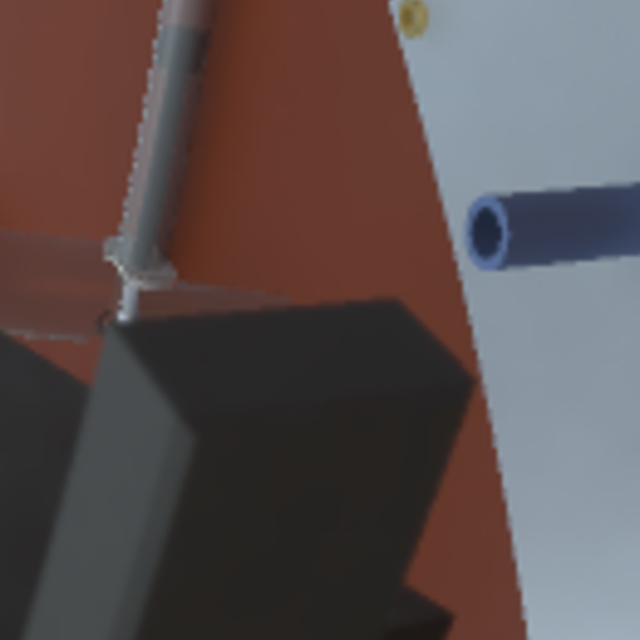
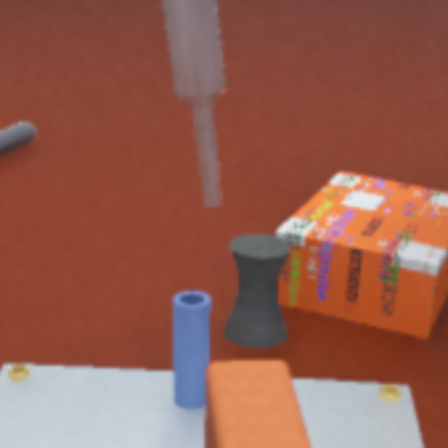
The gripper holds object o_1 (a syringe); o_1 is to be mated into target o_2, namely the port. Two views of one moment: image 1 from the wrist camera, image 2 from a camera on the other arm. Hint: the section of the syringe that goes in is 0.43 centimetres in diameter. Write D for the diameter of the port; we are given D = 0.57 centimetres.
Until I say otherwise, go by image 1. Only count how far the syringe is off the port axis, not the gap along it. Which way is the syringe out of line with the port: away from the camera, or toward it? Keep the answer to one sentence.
It is out of line away from the camera.
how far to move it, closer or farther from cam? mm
closer, 5 mm
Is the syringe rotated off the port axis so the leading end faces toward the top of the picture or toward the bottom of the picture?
down
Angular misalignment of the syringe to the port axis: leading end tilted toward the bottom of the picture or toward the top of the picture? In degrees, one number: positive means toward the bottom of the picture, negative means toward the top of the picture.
+8
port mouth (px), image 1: (486, 233)
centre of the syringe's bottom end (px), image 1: (282, 310)
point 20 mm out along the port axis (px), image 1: (342, 245)
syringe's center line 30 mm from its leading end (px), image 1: (35, 285)
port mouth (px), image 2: (192, 299)
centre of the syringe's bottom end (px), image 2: (213, 204)
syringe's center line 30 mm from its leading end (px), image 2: (196, 60)
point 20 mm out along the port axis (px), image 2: (193, 216)
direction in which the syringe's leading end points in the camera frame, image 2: [0.12, 0.85, 0.51]
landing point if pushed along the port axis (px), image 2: (210, 312)
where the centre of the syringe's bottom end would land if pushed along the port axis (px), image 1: (465, 293)
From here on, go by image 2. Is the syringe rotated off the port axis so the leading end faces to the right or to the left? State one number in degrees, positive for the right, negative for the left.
+7
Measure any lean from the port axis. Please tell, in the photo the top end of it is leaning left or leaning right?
left
